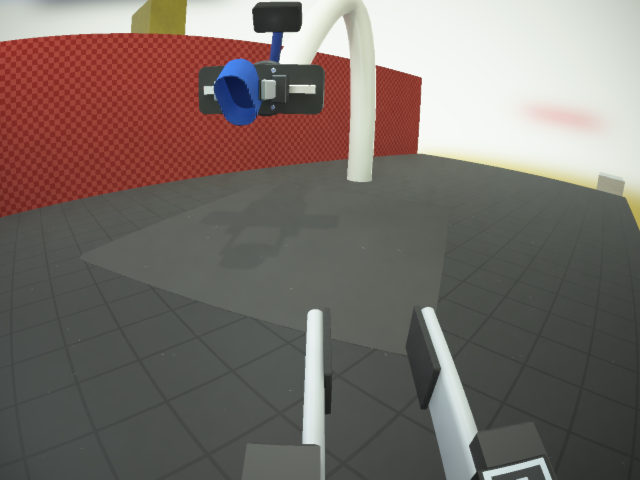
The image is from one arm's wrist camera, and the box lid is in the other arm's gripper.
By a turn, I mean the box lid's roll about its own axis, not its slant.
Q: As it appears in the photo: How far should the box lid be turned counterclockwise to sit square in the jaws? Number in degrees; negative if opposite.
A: -12
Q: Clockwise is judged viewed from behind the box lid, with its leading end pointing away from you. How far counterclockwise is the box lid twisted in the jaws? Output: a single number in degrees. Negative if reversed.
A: -12
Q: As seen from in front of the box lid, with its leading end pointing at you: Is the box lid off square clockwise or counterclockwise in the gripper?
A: counterclockwise
